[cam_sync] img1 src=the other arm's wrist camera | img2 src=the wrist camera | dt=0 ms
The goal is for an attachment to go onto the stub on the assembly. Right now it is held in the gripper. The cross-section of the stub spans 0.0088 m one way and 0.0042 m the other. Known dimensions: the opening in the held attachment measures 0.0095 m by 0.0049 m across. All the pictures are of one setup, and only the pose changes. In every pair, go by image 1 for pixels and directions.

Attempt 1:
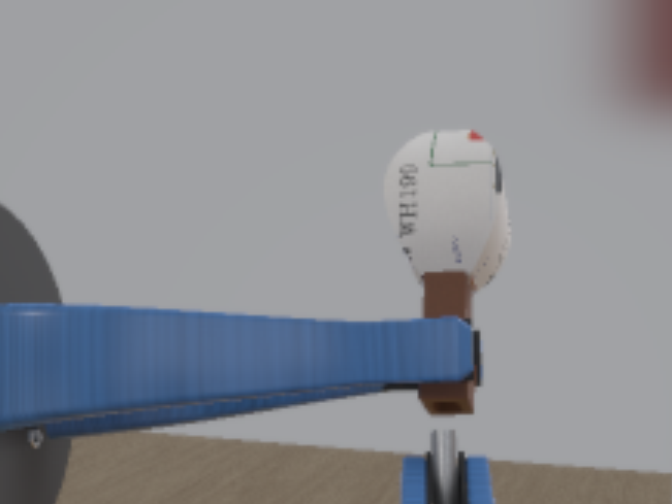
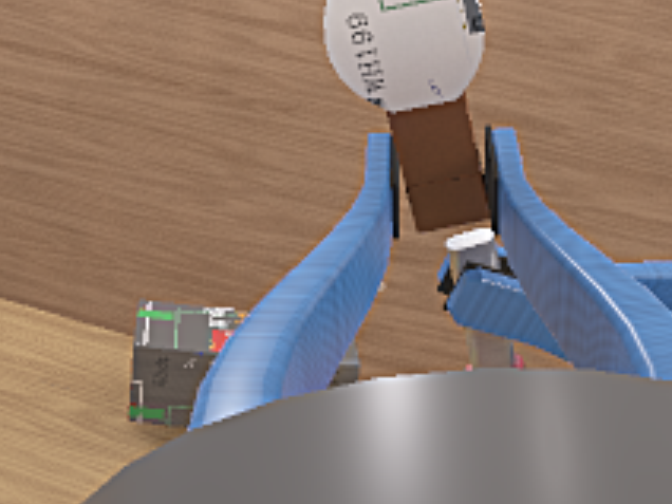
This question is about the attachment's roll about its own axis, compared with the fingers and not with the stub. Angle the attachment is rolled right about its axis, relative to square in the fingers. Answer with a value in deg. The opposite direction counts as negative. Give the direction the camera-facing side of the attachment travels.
0
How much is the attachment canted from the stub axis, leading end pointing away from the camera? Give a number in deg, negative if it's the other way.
-2
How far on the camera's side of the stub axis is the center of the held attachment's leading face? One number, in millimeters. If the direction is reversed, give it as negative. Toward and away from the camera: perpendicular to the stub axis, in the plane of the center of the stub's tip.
-1.9

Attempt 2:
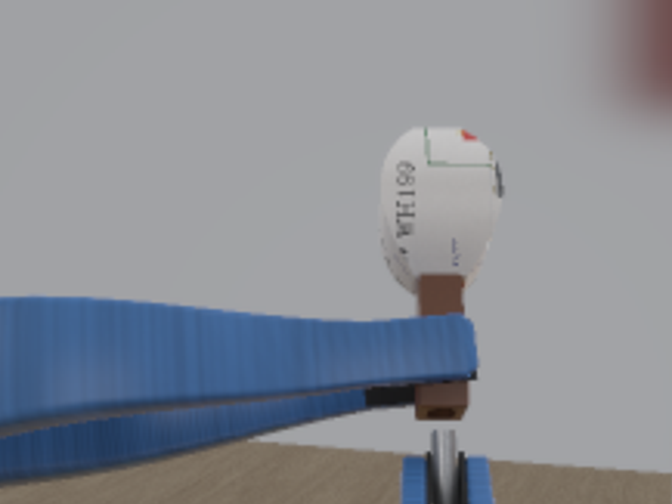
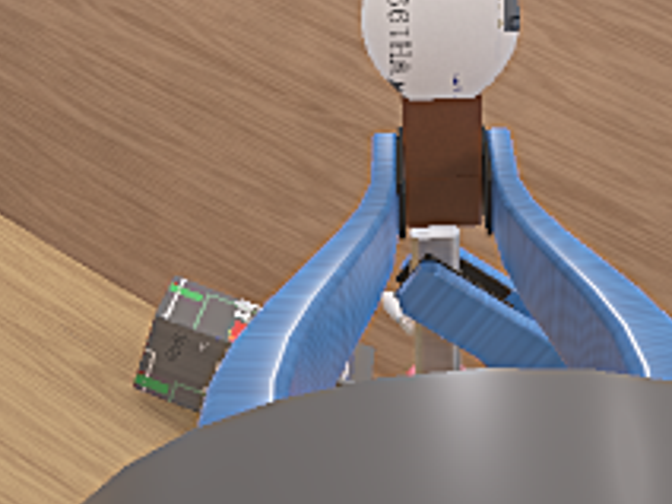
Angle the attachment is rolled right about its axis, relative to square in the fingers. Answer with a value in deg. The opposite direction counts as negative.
0
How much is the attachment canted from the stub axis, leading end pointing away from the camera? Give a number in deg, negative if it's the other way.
0
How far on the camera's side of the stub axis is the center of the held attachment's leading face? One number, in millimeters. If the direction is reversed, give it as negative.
+1.6

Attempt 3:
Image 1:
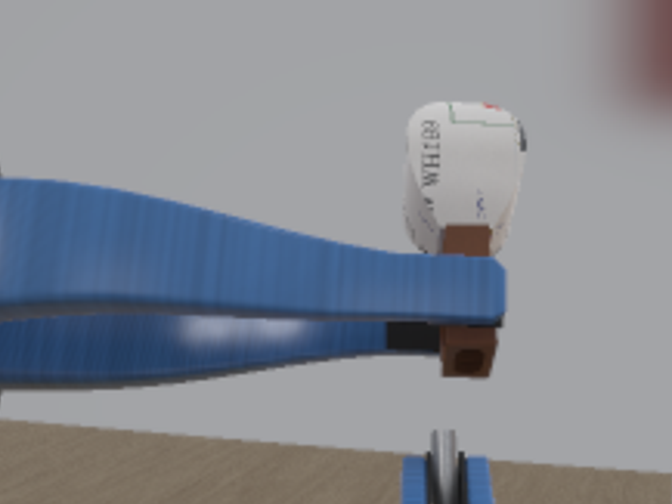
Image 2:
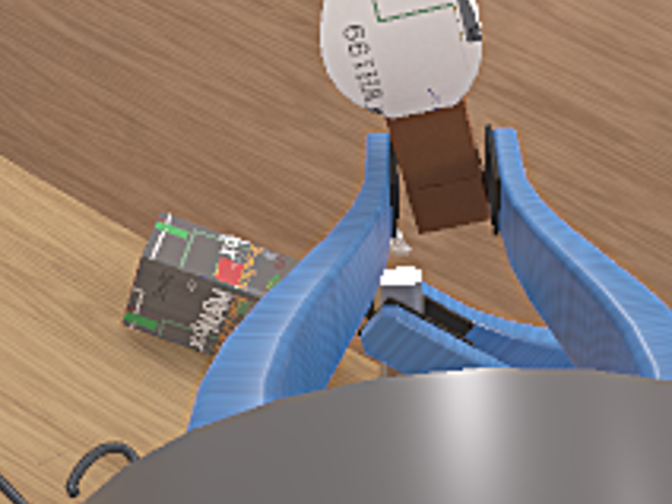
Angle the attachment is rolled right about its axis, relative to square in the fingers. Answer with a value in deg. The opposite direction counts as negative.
0
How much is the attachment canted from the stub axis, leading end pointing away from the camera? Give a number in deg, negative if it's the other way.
-12
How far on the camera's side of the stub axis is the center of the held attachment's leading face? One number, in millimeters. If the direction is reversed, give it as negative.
+10.0
